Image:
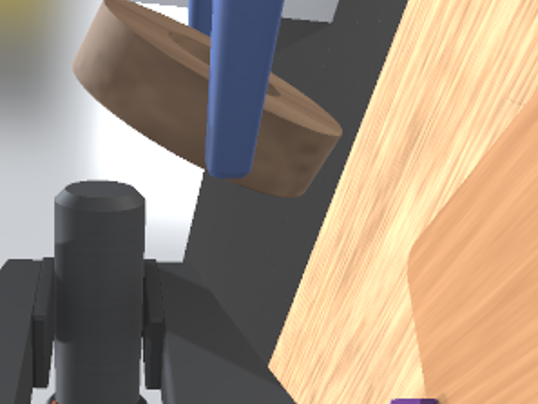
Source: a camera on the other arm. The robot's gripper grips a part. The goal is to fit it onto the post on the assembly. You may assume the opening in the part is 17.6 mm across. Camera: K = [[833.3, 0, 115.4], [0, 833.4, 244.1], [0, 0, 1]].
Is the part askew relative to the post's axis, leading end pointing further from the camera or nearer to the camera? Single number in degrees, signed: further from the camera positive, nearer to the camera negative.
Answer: 5
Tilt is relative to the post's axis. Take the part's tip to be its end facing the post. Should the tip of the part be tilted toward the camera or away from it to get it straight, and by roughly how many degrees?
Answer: Toward the camera, 5°
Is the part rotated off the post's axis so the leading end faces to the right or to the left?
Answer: Left
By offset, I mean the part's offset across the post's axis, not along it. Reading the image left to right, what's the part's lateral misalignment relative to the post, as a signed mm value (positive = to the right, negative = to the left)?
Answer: +12 mm
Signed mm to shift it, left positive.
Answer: 12 mm
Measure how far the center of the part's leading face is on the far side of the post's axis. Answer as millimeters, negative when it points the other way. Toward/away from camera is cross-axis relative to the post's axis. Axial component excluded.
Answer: 1
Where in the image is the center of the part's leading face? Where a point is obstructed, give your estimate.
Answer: (189, 125)
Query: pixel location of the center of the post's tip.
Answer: (100, 188)
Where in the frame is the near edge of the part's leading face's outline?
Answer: (190, 163)
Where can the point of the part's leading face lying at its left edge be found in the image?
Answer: (72, 64)
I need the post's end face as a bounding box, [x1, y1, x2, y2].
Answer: [65, 180, 135, 197]
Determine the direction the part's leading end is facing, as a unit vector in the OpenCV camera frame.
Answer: [-0.46, 0.81, 0.37]
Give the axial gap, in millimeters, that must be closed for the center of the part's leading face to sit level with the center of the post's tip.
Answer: 9 mm
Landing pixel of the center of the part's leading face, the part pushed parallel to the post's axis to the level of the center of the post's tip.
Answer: (186, 189)
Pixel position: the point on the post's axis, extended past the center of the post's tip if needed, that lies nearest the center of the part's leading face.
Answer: (101, 123)
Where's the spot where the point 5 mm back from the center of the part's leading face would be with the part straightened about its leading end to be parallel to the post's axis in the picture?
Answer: (191, 89)
